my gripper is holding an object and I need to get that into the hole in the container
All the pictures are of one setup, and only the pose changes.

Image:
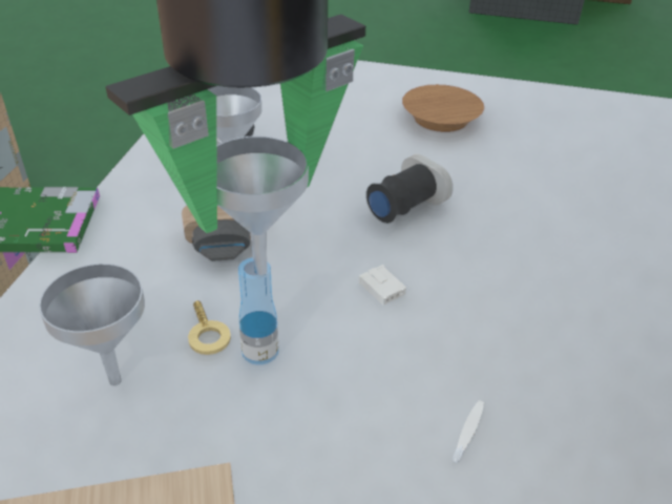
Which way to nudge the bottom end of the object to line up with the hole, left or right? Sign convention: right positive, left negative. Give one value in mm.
-3
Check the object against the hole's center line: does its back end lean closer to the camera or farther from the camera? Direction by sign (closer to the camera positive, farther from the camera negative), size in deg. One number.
0
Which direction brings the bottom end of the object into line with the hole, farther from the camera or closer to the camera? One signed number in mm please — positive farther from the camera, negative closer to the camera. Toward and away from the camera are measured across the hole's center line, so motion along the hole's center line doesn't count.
+4
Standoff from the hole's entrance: 1 mm

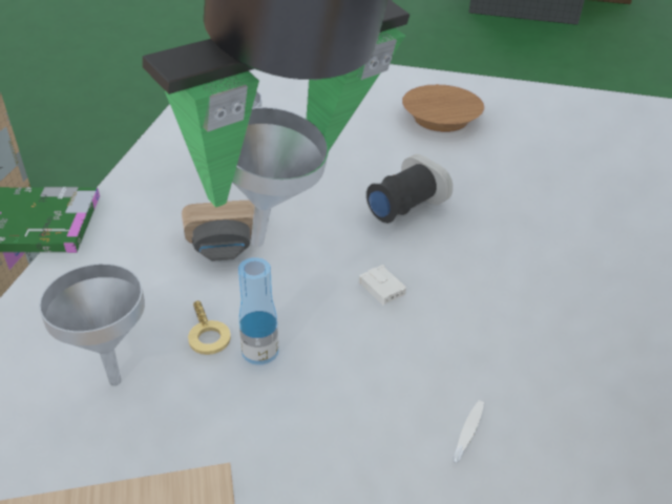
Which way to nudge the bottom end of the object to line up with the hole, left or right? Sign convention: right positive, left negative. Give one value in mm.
-3
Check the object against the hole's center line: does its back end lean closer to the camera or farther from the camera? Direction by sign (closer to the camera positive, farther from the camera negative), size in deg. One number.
+9
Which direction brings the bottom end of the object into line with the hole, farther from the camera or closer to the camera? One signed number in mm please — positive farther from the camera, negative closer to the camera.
+1
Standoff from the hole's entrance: 20 mm

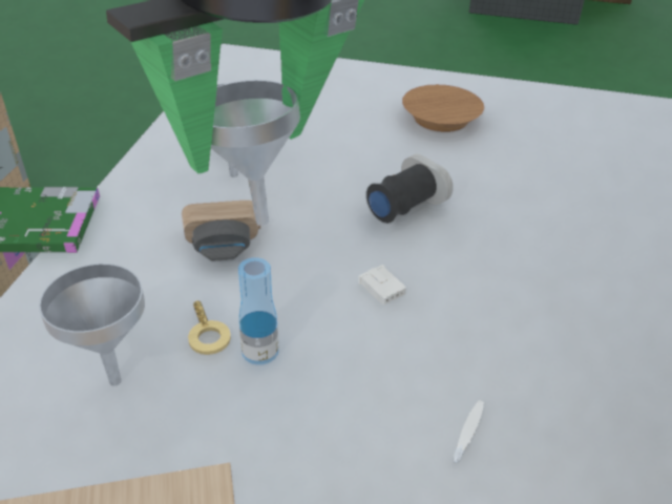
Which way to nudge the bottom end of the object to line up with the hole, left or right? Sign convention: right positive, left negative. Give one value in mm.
-6
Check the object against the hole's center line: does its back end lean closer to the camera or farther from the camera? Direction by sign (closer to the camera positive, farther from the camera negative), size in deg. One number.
-3
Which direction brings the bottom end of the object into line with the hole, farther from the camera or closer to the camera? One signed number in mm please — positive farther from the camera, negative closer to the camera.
-7
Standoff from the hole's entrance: 27 mm

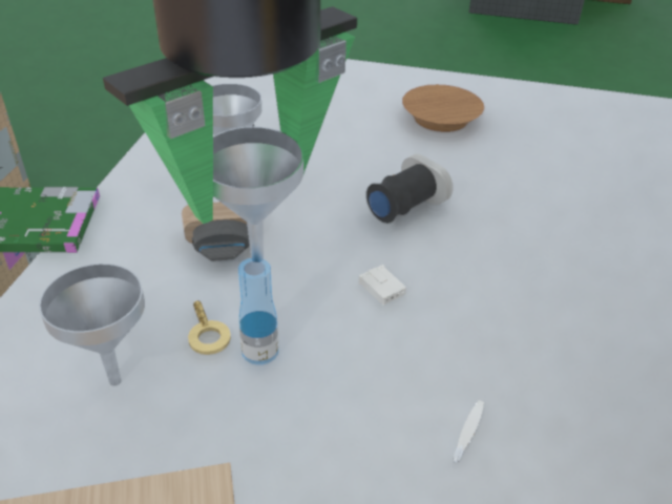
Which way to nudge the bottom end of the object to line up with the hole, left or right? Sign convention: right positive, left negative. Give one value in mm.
-2
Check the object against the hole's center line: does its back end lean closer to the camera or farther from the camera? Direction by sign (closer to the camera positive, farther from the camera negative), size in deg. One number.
+3
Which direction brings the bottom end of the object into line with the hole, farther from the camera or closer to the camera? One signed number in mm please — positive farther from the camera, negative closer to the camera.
-6
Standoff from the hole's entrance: 2 mm

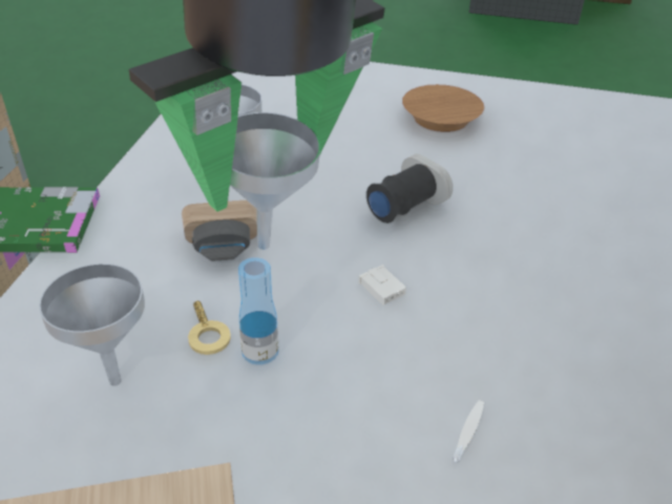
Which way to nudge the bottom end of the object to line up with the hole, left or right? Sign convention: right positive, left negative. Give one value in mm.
-6
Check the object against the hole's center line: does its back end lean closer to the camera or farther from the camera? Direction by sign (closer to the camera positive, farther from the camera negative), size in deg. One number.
+6
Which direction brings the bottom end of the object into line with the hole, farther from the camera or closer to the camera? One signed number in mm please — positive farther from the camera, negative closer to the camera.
-6
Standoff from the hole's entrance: 11 mm

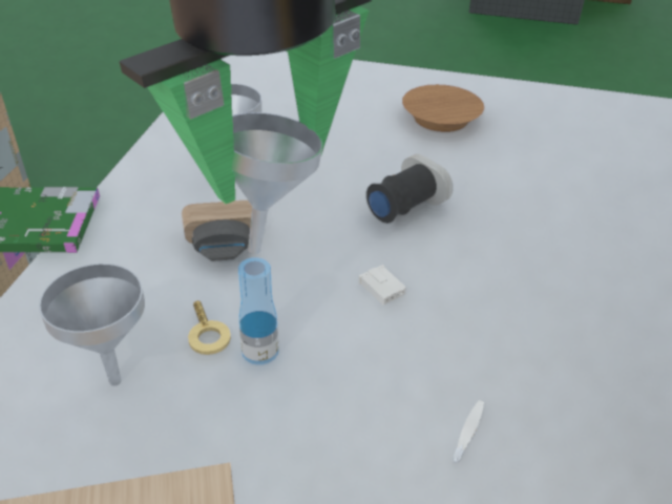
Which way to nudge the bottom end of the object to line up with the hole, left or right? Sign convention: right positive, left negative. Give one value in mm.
-1
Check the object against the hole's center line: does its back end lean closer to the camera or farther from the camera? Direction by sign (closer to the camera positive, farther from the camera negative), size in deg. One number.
-3
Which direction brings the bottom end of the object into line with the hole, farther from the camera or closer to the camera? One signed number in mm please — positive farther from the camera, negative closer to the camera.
-2
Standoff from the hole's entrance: 11 mm

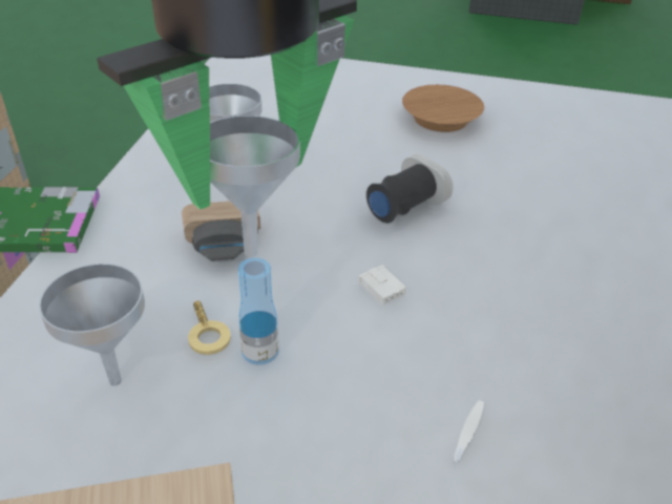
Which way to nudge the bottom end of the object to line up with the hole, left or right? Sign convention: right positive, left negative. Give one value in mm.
+1
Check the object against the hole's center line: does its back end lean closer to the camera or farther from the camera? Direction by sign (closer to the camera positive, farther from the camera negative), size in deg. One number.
-3
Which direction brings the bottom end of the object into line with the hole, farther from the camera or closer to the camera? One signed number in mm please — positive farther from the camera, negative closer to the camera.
-1
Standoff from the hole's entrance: 11 mm

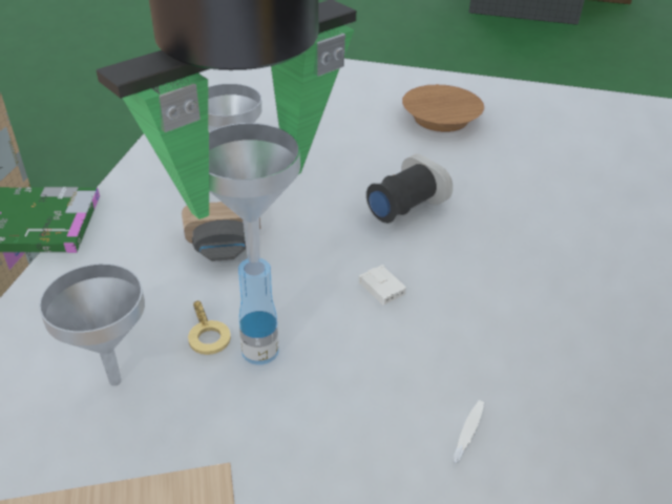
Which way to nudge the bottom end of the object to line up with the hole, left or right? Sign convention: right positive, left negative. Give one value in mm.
0
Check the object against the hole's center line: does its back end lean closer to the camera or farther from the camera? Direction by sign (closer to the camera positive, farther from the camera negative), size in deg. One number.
0
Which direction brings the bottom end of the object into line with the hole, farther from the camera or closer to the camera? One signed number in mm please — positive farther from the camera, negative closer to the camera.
0
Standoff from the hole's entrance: 7 mm
